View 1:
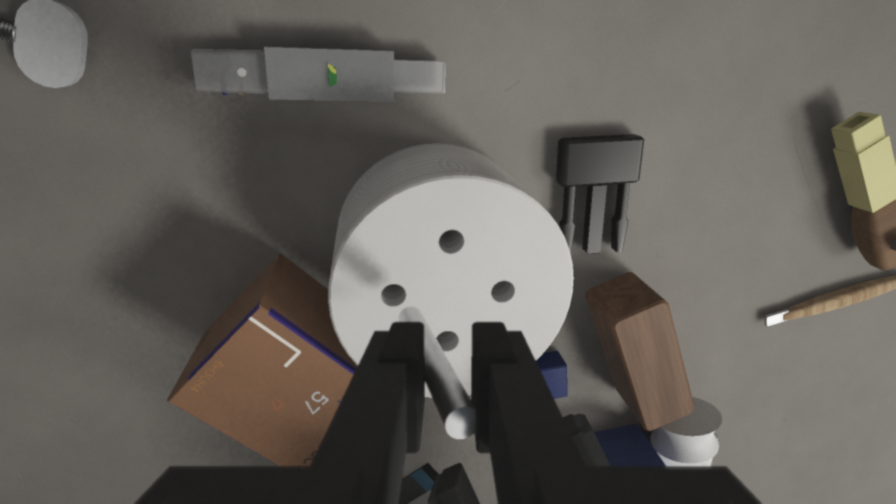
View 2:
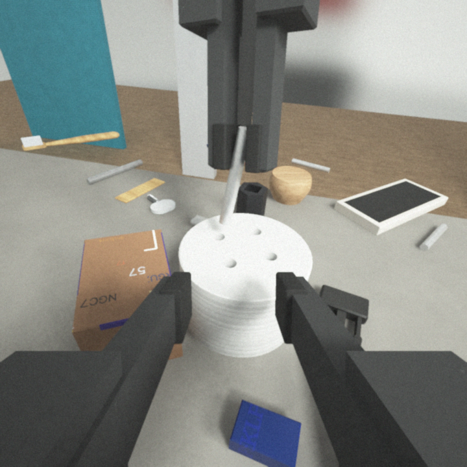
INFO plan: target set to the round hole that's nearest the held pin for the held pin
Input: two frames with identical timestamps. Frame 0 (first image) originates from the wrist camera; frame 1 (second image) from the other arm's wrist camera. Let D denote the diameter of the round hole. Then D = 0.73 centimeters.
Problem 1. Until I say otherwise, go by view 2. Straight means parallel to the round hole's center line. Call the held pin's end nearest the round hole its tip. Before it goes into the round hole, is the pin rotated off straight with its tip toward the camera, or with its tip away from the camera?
It's rotated with its tip toward the camera.
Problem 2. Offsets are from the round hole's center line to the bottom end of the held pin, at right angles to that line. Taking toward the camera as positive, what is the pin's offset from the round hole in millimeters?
2 mm
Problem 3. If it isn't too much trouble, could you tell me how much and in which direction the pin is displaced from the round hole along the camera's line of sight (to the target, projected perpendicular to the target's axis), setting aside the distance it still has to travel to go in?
2 mm toward the camera
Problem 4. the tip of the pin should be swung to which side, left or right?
right
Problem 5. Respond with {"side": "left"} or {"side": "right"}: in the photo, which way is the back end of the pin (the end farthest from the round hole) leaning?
{"side": "right"}
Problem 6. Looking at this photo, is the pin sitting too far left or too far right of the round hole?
It's sitting too far right.
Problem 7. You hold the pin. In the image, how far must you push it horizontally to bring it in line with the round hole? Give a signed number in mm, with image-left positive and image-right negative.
+3 mm
